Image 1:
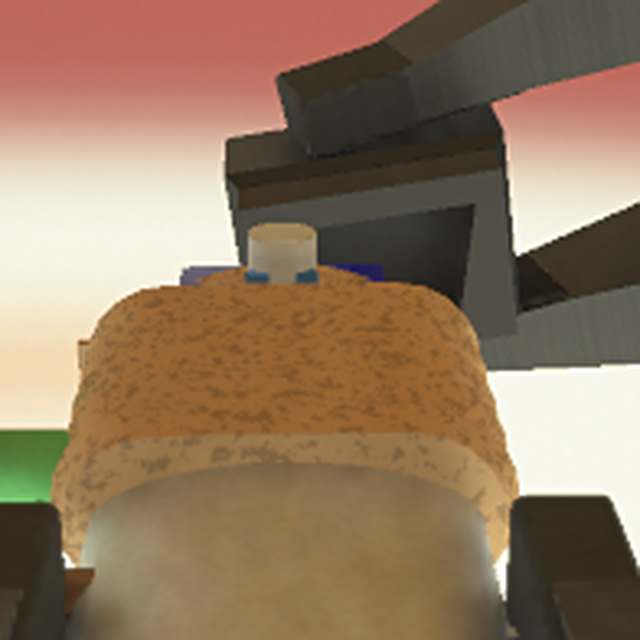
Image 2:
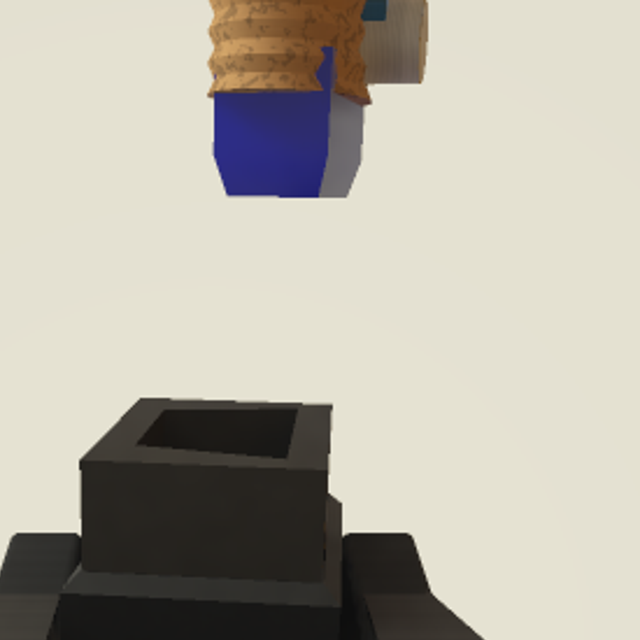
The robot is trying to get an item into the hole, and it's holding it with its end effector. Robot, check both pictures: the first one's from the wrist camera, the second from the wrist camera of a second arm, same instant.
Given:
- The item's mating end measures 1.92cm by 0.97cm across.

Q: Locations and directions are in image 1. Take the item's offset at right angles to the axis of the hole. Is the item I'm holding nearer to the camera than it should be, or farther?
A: It's nearer than it should be.
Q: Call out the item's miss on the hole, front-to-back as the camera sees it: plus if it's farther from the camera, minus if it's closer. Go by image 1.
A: -4 mm
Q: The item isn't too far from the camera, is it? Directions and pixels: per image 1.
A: No, it isn't.
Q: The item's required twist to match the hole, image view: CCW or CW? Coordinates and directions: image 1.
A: CCW
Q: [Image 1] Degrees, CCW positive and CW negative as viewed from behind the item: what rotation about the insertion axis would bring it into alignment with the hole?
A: 8°
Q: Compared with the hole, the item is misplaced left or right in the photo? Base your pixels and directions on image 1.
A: Left
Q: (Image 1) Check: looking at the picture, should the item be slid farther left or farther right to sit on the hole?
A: Farther right
